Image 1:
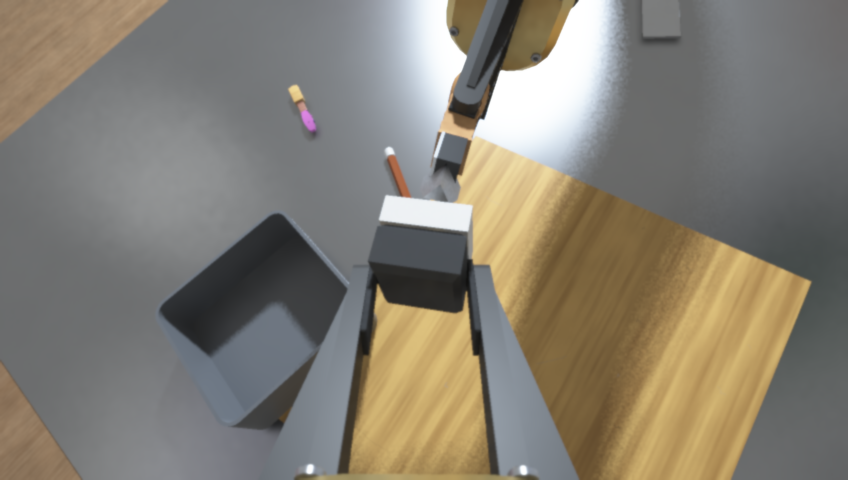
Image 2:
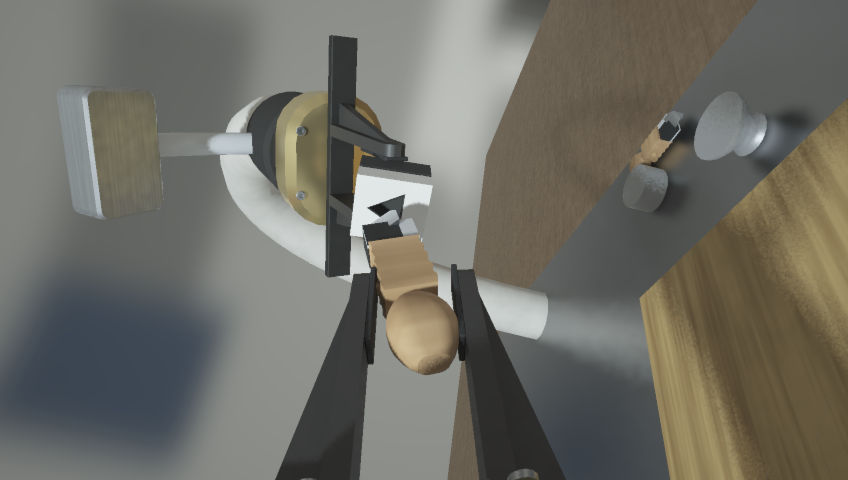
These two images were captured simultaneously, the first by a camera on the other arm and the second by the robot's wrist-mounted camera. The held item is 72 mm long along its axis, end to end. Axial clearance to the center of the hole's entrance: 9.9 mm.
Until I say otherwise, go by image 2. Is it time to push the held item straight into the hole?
Not yet. Swing the held item's back end 13 degrees left, pivoting on its tip. Twist it 11 degrees clockwise, as seen from its back end. Shift the held item 2.0 mm right. Then slide it straight in.
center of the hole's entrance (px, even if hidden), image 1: (432, 224)
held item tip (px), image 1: (437, 195)
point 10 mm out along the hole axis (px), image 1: (438, 198)
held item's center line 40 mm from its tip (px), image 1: (459, 123)
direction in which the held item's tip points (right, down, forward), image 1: [-0.23, 0.73, -0.64]
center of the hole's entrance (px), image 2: (390, 211)
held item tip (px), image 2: (384, 222)
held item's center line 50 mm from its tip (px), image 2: (414, 308)
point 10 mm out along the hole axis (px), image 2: (389, 222)
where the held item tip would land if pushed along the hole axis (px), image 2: (385, 210)
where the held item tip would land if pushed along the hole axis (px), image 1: (432, 221)
